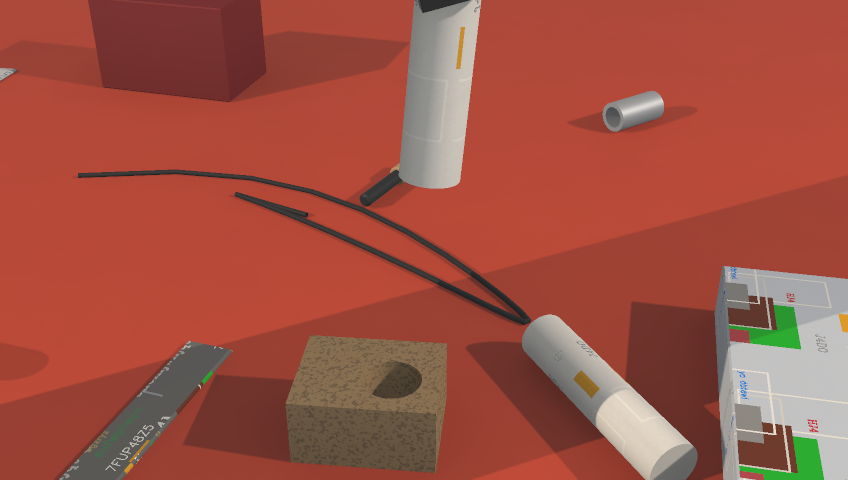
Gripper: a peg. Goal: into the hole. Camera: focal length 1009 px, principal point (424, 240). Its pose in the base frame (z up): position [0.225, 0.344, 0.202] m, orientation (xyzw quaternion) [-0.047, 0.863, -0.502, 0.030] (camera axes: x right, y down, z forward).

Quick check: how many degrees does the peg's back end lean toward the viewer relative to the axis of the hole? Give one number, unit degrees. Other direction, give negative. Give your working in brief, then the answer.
Tip at (429, 177)
30 mm back along its center line: (441, 56)
If it were straight, that would be at (429, 59)
The difference has a component of 3.9 px away from the viewer
At about 1.47 px/mm, that's 3.9 / 1.47 = 2.7 mm
Its back end leans asin(2.7 / 30) = 5° that way, so its tip points toward the viewer
=> -5
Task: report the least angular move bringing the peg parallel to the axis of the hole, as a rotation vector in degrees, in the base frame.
[-6, 5, 0]
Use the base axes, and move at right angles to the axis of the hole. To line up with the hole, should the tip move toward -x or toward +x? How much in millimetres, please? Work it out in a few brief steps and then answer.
Move to the right ≈ -10.4 mm, along [-0.99, -0.13, 0.00]
Move away from the viewer ≈ -2.0 mm, along [0.13, -0.99, 0.00]
x: -10.4 × -0.99 + -2.0 × 0.13 = 10.0 mm
=> 10.0 mm +x
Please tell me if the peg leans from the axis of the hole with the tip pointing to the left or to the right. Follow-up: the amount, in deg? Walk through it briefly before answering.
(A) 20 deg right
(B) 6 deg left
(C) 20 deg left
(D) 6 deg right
Tip at (429, 177)
30 mm back along its center line: (441, 56)
If it were straight, that would be at (429, 59)
The difference has a component of 13.0 px to the right
At about 4.32 px/mm, that's 13.0 / 4.32 = 3.0 mm
Its back end leans asin(3.0 / 30) = 6° that way, so its tip points to the left
=> B
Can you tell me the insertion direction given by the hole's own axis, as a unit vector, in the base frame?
[0.00, 0.00, -1.00]
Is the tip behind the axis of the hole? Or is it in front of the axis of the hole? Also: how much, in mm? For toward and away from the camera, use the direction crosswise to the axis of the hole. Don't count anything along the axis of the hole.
2.0 mm behind
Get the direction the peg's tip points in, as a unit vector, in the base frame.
[0.09, 0.10, -0.99]
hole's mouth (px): (391, 379)
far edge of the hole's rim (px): (392, 361)
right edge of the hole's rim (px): (422, 379)
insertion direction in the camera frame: [0.00, 0.87, 0.50]
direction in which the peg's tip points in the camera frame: [-0.09, 0.91, 0.41]
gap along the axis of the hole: 60.2 mm
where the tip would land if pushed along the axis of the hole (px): (429, 374)
